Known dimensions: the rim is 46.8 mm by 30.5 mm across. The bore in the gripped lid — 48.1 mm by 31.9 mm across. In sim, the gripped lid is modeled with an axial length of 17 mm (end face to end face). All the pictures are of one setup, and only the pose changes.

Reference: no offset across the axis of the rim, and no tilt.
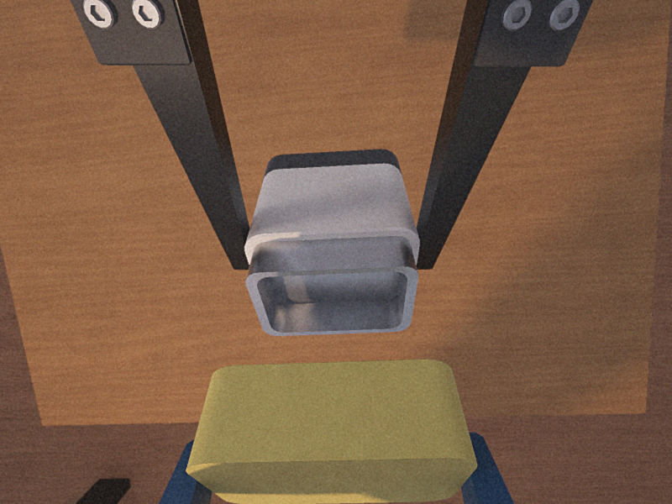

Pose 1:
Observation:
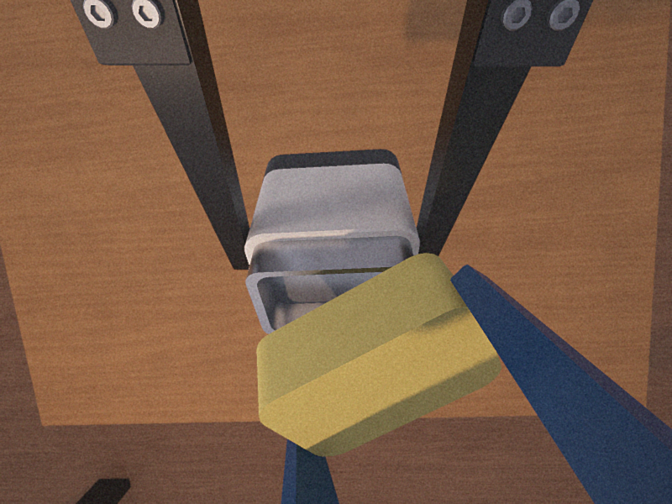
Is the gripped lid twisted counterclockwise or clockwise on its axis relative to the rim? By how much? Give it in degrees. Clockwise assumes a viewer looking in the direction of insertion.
counterclockwise, 24 degrees
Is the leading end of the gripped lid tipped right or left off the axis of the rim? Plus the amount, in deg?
left, 12 degrees
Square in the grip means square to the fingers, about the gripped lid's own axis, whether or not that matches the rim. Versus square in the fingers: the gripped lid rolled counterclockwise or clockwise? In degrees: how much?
clockwise, 25 degrees
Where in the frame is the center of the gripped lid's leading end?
[366, 333]
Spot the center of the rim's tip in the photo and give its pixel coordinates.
[333, 305]

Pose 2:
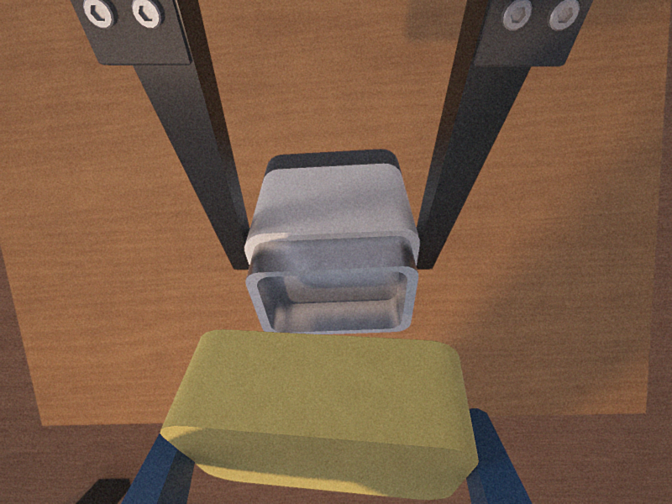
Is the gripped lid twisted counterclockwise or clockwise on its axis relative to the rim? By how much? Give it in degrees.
0 degrees
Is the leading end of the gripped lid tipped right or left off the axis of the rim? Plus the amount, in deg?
right, 6 degrees
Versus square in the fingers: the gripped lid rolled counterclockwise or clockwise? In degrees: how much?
clockwise, 3 degrees
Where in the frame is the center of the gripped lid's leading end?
[328, 377]
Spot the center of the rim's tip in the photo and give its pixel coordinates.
[333, 305]

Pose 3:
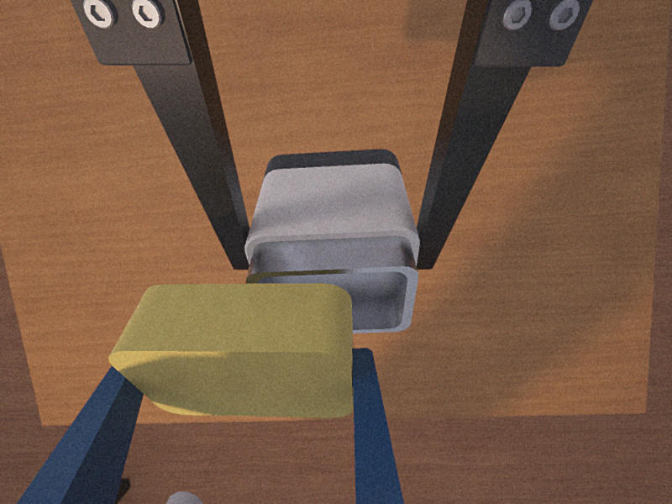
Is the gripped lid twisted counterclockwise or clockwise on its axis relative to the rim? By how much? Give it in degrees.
0 degrees
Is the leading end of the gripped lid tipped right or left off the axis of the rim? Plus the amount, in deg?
right, 2 degrees
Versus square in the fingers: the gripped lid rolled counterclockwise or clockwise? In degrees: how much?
0 degrees
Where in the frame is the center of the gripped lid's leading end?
[257, 324]
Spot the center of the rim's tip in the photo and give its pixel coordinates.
[333, 305]

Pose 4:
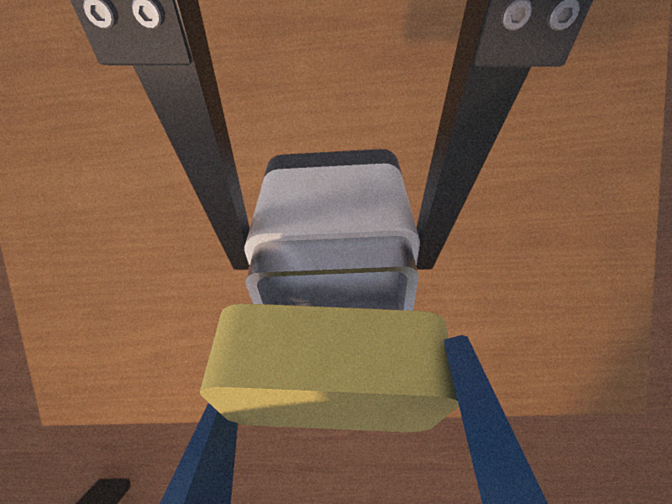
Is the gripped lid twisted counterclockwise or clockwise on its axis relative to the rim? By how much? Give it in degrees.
clockwise, 5 degrees
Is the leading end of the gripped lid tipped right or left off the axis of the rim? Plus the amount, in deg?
right, 2 degrees
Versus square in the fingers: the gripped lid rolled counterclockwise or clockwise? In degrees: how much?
clockwise, 29 degrees
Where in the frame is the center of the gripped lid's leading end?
[332, 339]
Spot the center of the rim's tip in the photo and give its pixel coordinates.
[333, 305]

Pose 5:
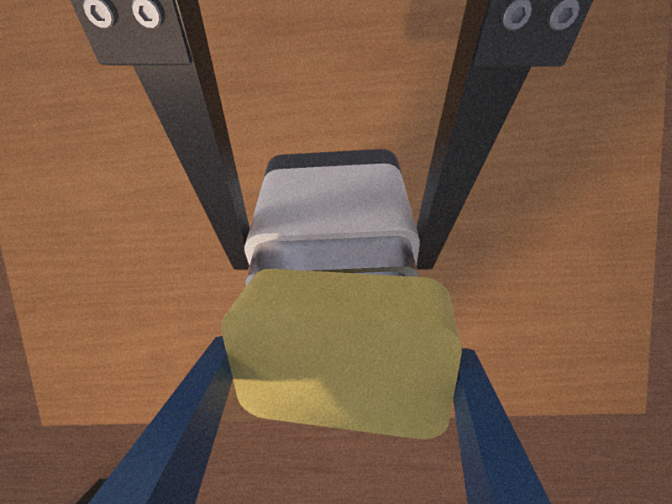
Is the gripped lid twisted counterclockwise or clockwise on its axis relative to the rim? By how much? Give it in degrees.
0 degrees
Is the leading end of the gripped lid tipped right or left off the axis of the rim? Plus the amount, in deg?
right, 10 degrees
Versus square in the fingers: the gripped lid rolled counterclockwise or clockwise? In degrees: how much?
0 degrees
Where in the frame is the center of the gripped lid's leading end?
[346, 327]
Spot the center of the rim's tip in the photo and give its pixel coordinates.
[333, 305]

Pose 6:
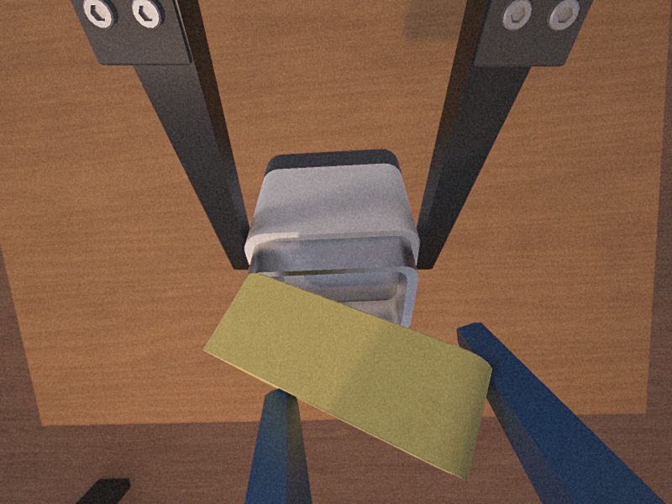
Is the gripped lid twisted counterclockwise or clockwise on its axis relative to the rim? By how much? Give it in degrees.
counterclockwise, 2 degrees
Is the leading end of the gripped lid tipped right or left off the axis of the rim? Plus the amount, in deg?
right, 25 degrees
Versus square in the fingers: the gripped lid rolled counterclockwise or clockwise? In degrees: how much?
clockwise, 4 degrees
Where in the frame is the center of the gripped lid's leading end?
[361, 335]
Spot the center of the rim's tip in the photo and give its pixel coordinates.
[333, 305]

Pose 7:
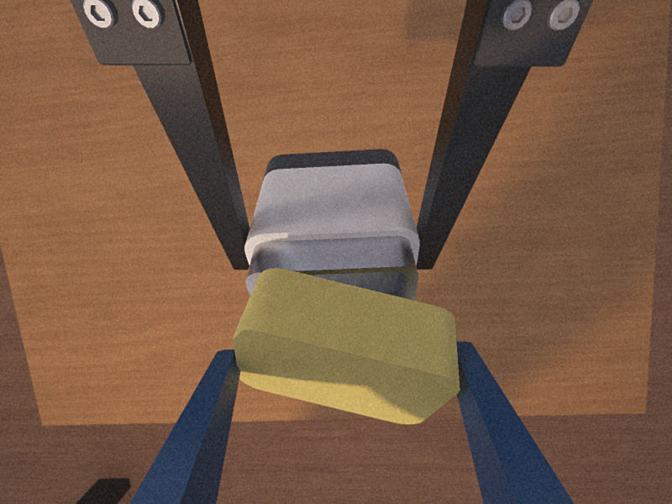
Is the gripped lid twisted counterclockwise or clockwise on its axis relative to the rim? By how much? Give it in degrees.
clockwise, 13 degrees
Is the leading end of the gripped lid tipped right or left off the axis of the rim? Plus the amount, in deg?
right, 10 degrees
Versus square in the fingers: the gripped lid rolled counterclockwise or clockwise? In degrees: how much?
clockwise, 13 degrees
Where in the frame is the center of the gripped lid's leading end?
[348, 322]
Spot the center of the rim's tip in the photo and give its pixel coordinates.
[333, 305]
